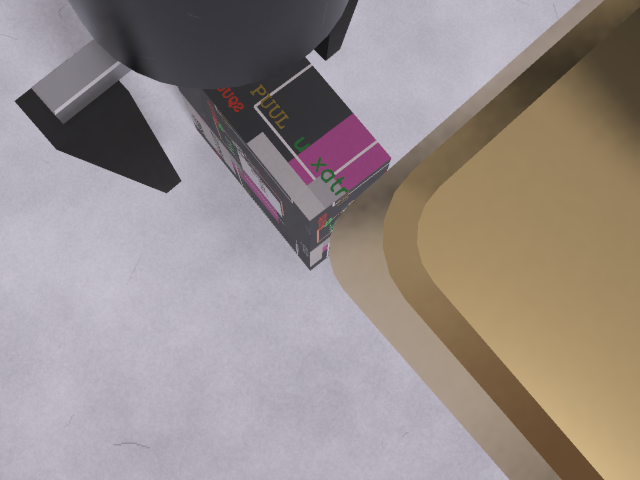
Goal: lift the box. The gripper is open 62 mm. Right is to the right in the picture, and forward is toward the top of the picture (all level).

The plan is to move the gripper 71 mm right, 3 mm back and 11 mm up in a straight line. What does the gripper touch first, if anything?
The box
